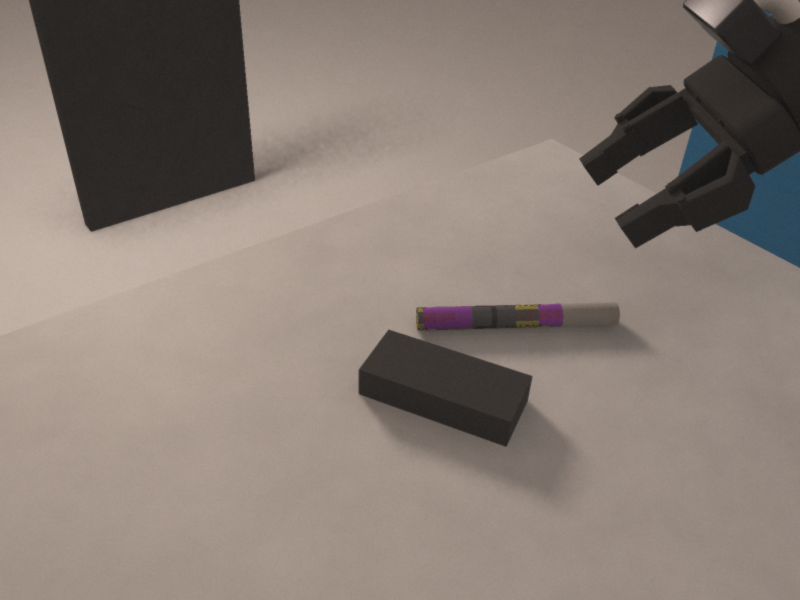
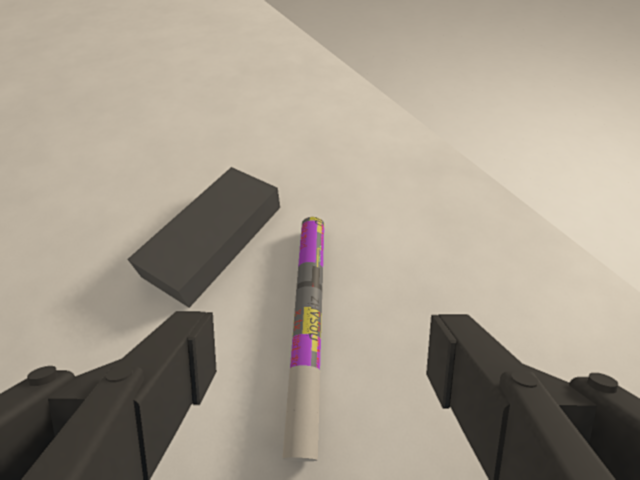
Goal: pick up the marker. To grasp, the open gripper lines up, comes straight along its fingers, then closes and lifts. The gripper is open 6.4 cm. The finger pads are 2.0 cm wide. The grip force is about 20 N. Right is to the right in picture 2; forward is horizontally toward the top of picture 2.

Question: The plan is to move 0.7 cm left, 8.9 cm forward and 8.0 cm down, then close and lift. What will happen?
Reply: It's held firmly, and lifts cleanly.

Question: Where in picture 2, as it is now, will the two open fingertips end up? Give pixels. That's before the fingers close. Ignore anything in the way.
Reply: (258, 251) and (359, 252)

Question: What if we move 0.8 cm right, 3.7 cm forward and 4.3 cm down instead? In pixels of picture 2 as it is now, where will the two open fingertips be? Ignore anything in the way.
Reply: (269, 299) and (408, 301)

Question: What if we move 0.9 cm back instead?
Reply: (209, 371) and (433, 374)

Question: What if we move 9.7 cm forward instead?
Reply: (252, 140) and (389, 141)

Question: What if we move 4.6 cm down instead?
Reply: (242, 384) and (400, 386)

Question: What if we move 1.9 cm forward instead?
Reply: (225, 286) and (417, 289)

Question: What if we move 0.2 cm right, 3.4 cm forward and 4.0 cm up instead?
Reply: (211, 165) and (449, 167)

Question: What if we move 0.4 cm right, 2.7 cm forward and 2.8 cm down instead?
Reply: (252, 303) and (408, 305)

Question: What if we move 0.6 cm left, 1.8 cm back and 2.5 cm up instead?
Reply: (144, 380) and (441, 384)
